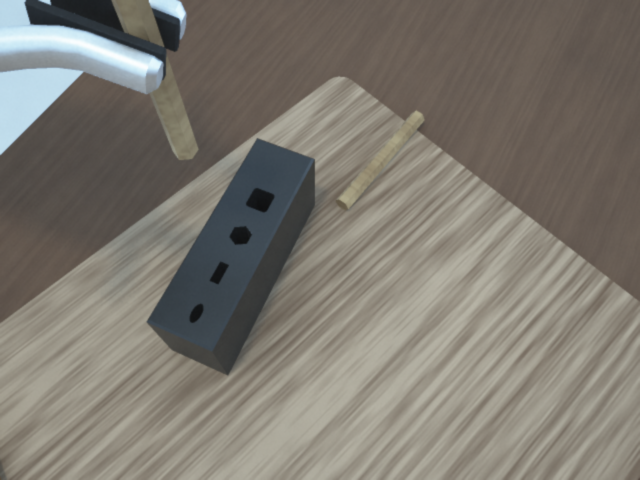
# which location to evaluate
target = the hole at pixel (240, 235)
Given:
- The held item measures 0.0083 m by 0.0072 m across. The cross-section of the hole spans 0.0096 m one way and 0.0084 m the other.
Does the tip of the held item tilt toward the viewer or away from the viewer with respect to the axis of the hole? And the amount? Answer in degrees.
0°

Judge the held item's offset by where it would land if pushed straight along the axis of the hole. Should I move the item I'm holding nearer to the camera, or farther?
I should move it nearer.

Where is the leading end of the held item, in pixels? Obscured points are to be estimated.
(185, 150)

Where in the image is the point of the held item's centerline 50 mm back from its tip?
(141, 29)

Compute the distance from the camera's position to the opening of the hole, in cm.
22.9 cm

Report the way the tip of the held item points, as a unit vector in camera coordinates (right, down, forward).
[0.00, 0.44, 0.90]

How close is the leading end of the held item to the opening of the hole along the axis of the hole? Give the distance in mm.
56.7 mm

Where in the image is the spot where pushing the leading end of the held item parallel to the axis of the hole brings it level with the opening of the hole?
(215, 230)

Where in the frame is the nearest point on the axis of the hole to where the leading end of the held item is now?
(218, 156)

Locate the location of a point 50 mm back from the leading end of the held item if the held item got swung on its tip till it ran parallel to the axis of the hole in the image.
(141, 28)
